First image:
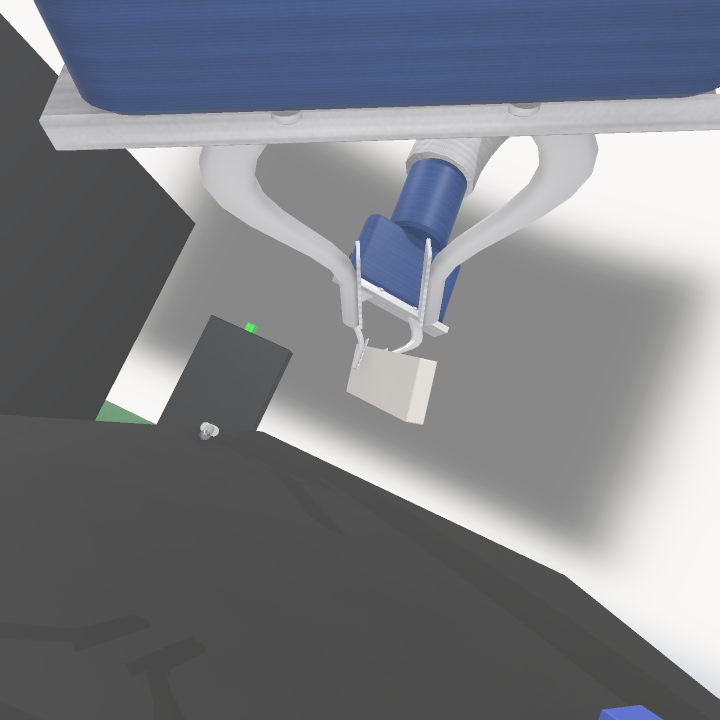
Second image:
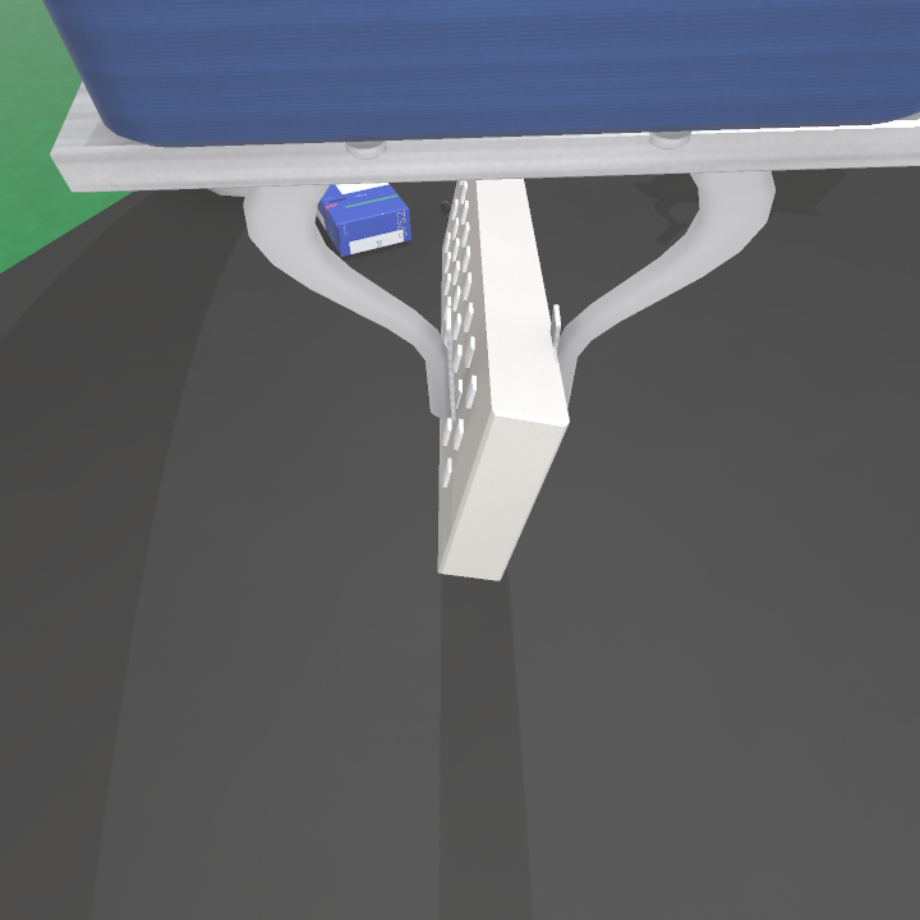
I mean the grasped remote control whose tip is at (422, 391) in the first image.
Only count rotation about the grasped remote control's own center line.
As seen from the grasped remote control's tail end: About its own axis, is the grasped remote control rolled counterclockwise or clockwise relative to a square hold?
clockwise
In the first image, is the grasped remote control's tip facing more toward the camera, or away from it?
toward
